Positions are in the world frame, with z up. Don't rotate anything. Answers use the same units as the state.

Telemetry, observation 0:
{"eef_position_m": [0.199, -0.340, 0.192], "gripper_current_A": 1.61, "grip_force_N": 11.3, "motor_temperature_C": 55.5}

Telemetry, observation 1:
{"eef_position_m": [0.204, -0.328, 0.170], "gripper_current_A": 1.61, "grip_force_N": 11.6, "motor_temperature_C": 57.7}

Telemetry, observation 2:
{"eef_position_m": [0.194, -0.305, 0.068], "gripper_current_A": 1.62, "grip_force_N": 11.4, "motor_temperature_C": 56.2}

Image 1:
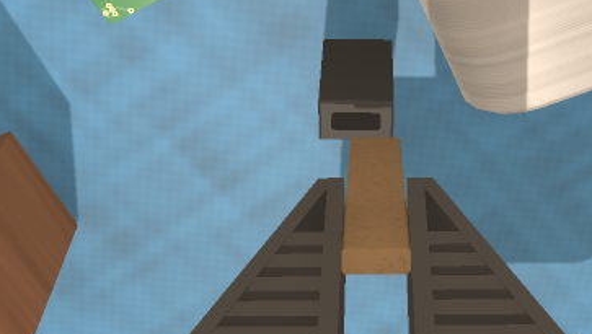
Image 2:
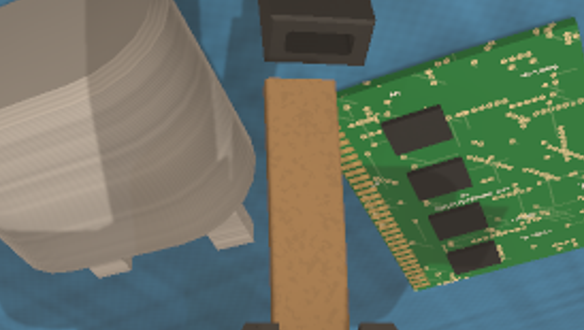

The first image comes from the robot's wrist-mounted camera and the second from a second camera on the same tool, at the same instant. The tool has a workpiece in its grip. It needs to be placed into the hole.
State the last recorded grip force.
11.4 N
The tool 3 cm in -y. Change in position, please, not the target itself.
[0.000, -0.030, 0.000]
